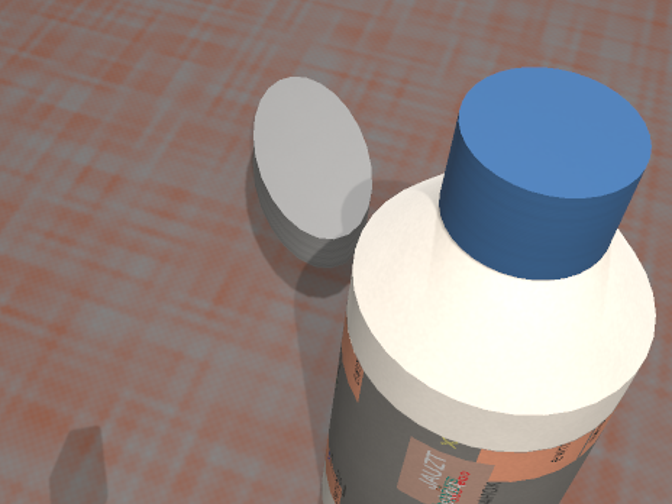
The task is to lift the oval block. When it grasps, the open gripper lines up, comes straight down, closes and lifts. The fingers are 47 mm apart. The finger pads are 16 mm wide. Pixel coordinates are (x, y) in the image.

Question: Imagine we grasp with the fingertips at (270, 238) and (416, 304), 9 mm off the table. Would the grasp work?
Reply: No
